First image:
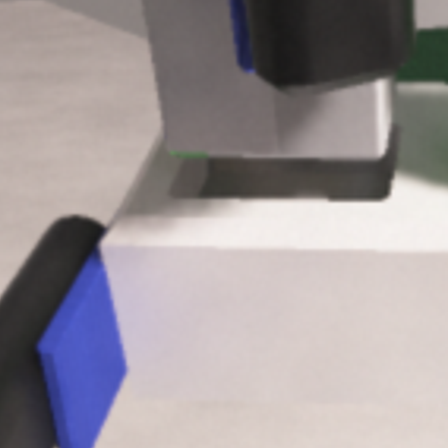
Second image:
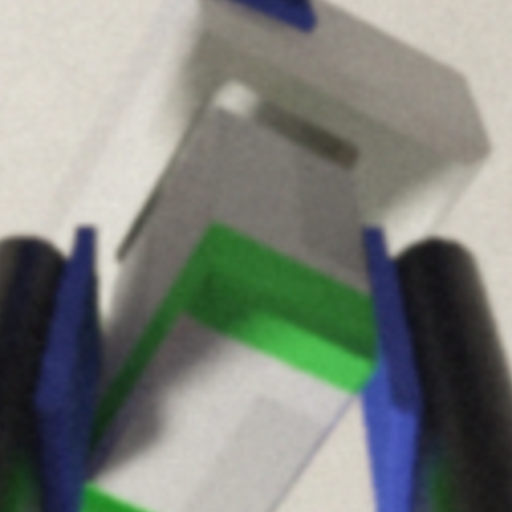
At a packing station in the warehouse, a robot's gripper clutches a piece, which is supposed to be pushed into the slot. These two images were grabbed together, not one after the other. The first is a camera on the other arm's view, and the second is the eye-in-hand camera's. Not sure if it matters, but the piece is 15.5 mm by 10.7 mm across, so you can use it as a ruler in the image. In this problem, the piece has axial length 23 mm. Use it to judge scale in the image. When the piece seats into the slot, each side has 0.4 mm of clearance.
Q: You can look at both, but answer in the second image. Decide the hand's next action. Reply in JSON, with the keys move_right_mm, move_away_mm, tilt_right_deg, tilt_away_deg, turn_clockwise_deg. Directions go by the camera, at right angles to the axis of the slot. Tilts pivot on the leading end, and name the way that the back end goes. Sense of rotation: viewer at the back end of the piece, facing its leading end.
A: {"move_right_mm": 0.1, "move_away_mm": 0.0, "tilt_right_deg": 0, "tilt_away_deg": 0, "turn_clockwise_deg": 0}

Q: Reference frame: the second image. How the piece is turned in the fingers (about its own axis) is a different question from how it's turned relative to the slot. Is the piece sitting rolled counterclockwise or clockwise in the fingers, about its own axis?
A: clockwise

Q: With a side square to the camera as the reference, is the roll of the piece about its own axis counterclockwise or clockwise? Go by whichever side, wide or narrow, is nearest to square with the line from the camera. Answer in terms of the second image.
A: clockwise

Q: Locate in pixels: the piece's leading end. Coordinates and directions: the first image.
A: (287, 125)

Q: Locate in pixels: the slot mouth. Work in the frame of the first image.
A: (290, 158)

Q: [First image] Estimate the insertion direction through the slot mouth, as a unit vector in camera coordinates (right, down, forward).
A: [0.00, 0.83, 0.55]

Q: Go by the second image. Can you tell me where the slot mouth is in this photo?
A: (234, 206)

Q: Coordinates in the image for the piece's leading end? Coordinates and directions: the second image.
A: (232, 226)

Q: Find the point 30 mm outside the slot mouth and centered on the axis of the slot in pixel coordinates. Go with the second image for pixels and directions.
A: (233, 471)

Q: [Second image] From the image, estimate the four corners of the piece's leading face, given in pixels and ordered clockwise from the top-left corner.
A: (221, 111), (345, 174), (242, 333), (122, 276)

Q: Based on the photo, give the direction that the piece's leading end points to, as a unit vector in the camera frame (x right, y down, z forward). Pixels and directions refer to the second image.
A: [0.00, -0.44, 0.90]

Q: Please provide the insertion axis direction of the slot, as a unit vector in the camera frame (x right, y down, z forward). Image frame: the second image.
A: [-0.01, -0.44, 0.90]

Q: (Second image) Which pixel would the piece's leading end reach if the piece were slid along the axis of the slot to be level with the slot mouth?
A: (232, 206)

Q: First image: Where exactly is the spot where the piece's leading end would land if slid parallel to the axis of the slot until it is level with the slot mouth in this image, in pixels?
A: (291, 159)
